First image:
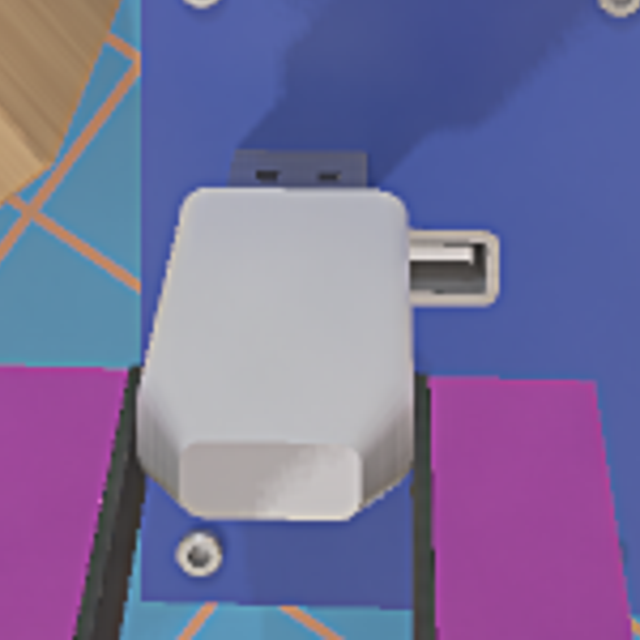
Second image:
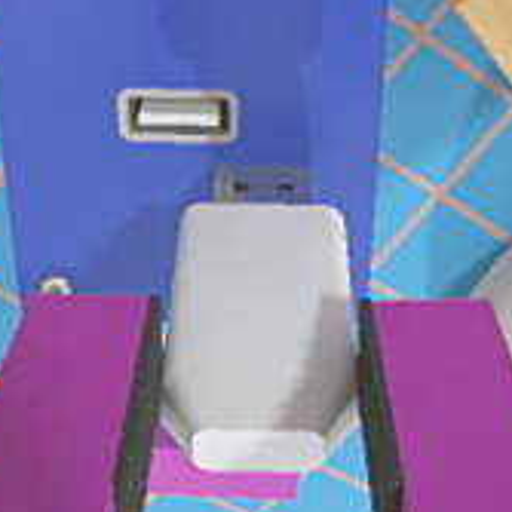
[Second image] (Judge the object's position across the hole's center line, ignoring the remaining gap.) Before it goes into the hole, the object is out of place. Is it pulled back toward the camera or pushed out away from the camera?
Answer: Pushed out
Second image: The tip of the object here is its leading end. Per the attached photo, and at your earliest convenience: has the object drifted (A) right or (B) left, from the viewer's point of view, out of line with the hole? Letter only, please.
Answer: A
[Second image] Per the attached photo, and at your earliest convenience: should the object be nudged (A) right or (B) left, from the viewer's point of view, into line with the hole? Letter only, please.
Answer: B
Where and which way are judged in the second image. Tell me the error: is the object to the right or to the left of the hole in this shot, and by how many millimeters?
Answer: To the right, 11.1 millimeters
